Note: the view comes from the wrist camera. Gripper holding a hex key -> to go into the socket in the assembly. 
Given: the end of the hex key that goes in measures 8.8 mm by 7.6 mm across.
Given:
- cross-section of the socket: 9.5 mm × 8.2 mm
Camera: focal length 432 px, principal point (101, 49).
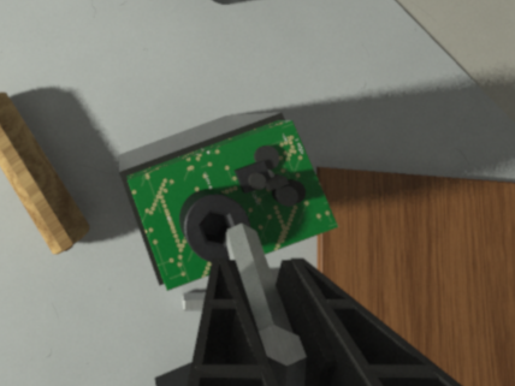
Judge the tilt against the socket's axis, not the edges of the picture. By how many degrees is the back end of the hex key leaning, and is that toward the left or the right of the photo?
5.7°, toward the left.

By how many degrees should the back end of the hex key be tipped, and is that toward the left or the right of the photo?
5.7°, toward the right.

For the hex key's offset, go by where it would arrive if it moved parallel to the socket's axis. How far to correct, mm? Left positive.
4 mm

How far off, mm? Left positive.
-4 mm

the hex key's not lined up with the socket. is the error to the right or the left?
to the right

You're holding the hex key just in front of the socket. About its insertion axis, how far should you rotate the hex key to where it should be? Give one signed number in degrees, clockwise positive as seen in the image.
-19.9°

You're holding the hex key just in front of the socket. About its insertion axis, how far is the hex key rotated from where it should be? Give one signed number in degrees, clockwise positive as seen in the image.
+19.9°

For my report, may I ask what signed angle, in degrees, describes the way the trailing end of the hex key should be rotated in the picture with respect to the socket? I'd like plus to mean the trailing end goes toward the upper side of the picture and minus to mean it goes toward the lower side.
+19.8°

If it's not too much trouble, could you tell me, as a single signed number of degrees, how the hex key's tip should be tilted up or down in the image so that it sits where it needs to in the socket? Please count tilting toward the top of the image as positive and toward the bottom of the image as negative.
-19.8°
